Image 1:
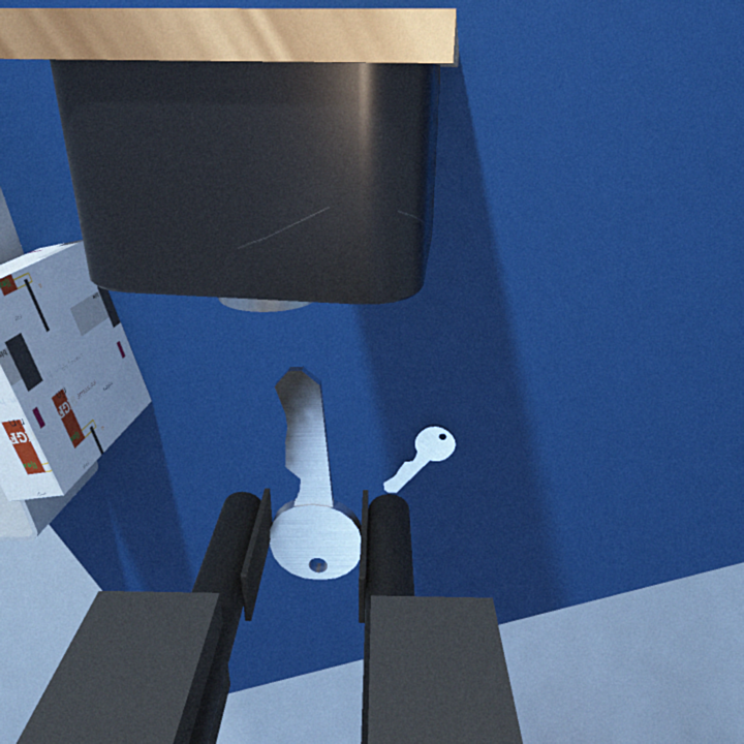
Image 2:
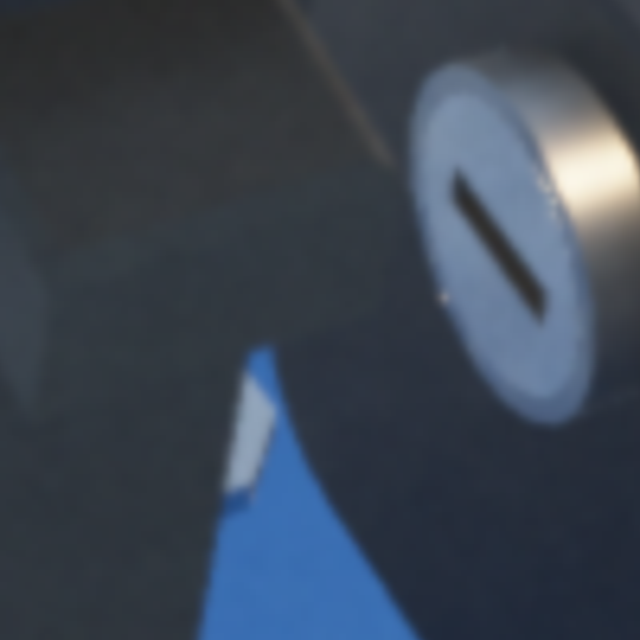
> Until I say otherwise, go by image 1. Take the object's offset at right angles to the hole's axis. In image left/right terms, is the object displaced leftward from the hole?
No
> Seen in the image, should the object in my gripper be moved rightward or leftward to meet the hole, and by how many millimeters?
Leftward, 3.8 mm
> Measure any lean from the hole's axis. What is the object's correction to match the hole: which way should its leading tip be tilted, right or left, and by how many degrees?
Right, 4 degrees
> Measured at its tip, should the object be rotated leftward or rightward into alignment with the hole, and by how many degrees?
Rightward, 4°
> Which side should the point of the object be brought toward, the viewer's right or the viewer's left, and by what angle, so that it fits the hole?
The viewer's right, 4°
